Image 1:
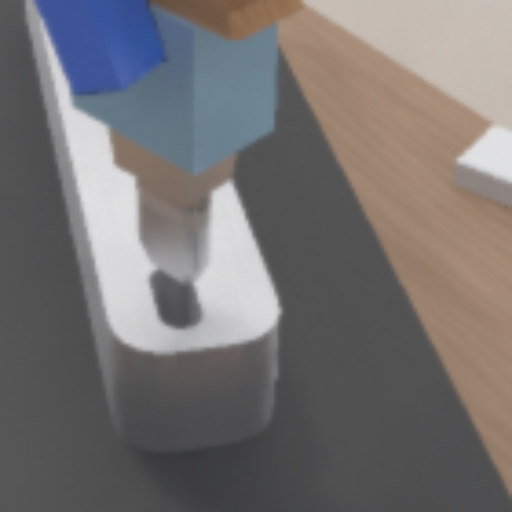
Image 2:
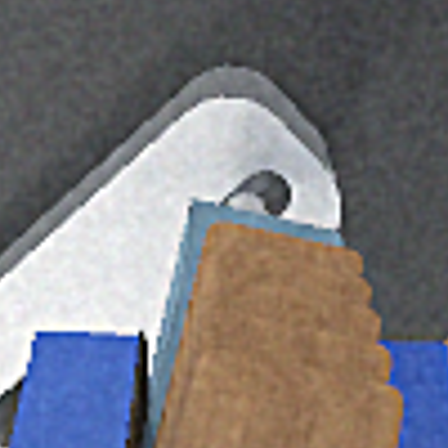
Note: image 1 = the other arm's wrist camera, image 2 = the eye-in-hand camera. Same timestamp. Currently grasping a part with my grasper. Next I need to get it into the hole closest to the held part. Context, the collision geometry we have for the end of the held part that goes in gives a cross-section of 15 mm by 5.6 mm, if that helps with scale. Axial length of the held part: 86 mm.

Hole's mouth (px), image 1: [175, 296]
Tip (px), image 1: [174, 267]
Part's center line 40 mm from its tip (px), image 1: [171, 65]
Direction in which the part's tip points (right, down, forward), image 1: [-0.04, 0.80, 0.60]
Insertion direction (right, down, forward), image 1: [-0.05, 0.80, 0.59]
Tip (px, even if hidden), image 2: [237, 232]
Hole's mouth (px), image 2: [242, 215]
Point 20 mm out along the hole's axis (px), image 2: [242, 263]
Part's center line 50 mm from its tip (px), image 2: [238, 399]
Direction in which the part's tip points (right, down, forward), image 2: [0.01, -0.26, 0.96]
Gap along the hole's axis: 5.6 mm
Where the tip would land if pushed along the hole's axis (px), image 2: [237, 220]
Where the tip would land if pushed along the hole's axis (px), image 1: [174, 292]

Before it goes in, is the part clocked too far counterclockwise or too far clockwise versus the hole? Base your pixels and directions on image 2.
counterclockwise

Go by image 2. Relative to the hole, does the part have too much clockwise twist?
No.

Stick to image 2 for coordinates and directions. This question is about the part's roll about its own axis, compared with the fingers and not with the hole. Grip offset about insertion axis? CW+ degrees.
+12.0°

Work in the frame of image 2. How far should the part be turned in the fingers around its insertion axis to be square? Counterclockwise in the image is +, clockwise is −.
12.0°

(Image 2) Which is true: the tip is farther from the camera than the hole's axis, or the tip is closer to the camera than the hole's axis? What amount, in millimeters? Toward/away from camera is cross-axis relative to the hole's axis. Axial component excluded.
Farther, 0.7 mm

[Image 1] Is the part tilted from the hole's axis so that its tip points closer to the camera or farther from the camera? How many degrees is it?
Farther, 0.2°
